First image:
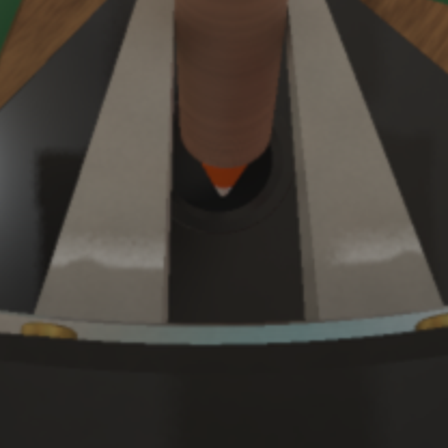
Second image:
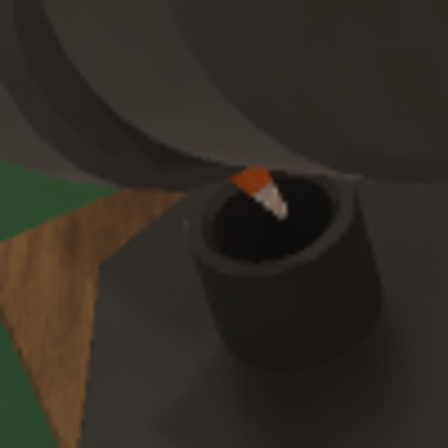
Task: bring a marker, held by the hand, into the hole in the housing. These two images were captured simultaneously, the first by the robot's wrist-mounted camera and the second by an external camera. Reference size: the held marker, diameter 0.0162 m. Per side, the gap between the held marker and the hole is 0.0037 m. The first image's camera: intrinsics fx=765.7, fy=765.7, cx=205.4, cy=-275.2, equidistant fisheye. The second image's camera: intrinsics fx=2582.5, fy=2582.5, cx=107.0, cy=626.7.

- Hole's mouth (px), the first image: (221, 161)
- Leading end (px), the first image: (223, 192)
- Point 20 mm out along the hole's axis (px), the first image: (245, 167)
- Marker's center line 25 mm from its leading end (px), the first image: (225, 138)
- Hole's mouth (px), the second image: (270, 212)
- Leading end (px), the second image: (285, 214)
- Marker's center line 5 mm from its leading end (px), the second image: (268, 195)
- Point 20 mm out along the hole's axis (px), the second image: (245, 132)
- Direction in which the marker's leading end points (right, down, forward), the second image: [0.65, 0.68, 0.34]
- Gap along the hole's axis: 3.6 mm
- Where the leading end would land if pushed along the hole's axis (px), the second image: (289, 228)
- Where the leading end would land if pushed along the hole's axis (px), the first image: (219, 190)
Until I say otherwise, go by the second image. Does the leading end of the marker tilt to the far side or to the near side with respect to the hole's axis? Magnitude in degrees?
Near side, 24 deg
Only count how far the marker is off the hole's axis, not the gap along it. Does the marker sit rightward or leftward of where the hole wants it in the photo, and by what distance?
Rightward, 2.5 mm
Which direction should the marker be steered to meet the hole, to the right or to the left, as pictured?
It should be steered to the left.
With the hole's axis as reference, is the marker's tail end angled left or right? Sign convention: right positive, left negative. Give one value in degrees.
-23
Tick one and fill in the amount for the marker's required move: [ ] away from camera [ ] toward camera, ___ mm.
Away from camera, 6.1 mm
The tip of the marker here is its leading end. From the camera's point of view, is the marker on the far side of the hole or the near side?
The near side
